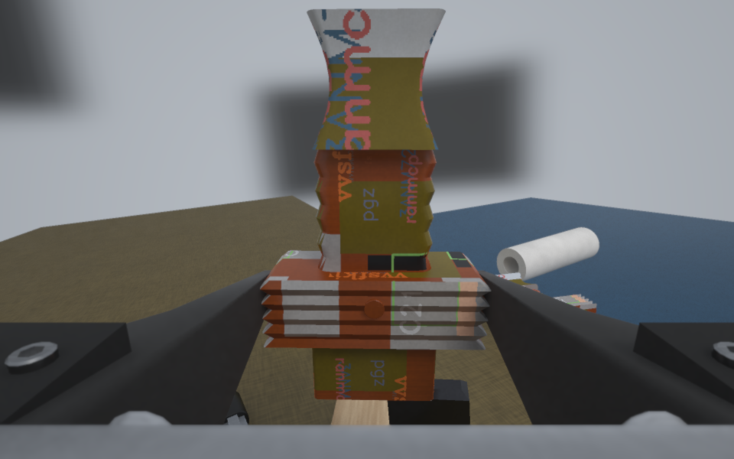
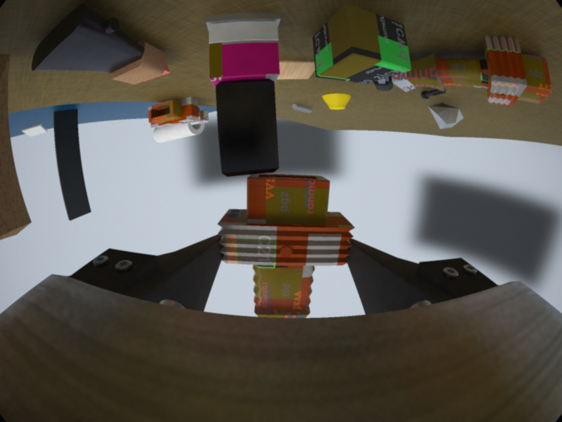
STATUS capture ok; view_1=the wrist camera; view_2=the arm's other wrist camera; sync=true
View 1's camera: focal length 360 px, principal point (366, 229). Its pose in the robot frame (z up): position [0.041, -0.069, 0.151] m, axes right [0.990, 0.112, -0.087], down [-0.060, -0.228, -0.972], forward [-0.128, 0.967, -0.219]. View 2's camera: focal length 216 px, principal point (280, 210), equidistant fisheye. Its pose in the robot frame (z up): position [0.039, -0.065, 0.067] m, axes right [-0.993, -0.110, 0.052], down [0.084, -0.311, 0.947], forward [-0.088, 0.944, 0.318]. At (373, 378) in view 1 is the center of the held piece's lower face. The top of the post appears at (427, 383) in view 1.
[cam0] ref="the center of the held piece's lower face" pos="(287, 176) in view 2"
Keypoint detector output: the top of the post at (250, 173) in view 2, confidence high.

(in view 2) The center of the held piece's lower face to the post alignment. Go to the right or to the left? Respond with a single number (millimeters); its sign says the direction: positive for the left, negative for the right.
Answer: 16.2
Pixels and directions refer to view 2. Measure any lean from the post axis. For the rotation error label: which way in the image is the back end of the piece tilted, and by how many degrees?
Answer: Left, 5.2°
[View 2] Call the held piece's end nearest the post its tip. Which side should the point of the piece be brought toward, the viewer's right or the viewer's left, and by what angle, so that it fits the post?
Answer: The viewer's left, 5.2°
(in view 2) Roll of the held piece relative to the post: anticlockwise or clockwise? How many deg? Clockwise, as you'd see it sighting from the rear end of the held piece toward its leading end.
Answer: Anticlockwise, 9.1°
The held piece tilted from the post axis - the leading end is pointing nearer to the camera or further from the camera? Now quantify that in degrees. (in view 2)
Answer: Further, 2.6°
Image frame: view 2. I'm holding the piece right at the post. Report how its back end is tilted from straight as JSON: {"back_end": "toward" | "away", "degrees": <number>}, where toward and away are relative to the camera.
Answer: {"back_end": "toward", "degrees": 2.6}
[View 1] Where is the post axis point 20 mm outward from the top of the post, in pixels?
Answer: (423, 323)
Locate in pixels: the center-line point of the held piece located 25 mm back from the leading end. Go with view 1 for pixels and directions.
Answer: (374, 304)
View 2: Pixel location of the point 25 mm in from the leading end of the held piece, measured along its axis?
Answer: (285, 230)
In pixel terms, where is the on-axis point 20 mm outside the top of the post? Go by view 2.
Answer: (254, 217)
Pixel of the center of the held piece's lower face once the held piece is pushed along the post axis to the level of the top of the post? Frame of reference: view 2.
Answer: (287, 171)
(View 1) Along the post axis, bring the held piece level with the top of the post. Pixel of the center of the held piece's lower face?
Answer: (374, 385)
